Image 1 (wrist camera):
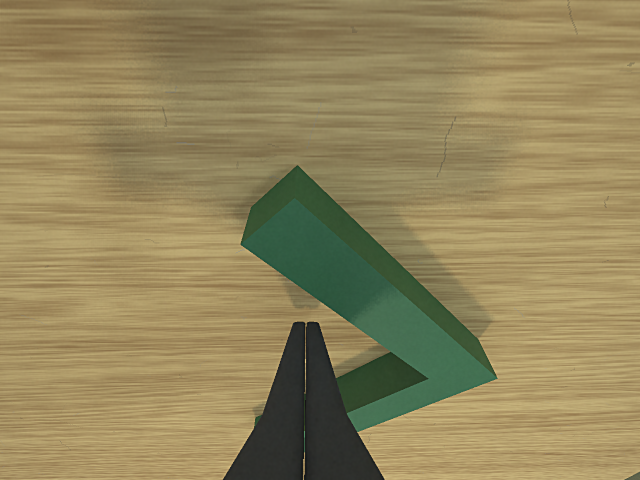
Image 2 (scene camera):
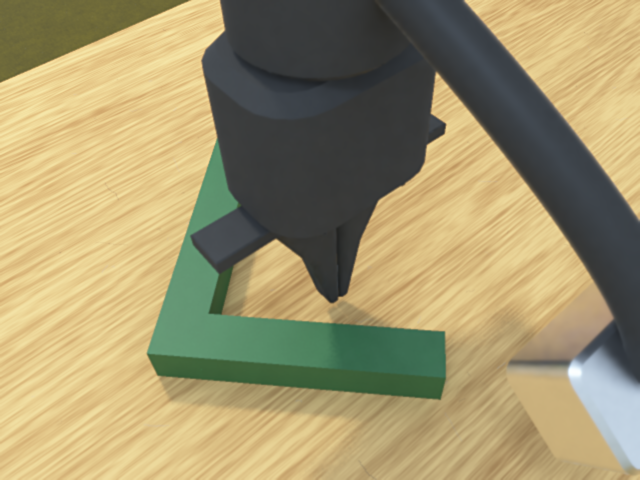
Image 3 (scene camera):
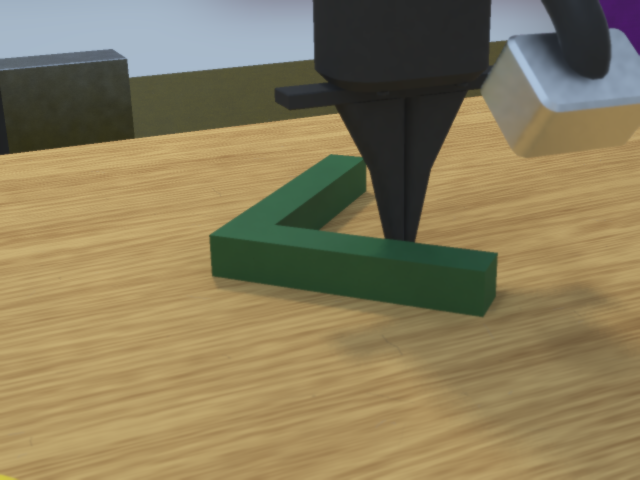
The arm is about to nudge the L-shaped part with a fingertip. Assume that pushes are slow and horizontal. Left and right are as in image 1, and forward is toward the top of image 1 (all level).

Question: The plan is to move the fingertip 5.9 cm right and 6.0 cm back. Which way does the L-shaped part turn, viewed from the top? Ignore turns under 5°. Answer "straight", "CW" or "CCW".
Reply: straight

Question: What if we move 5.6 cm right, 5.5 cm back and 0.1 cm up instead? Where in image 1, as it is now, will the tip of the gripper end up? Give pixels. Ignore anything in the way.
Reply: (422, 397)

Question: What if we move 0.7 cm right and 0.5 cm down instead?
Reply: (322, 318)

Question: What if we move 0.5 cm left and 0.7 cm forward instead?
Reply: (291, 318)
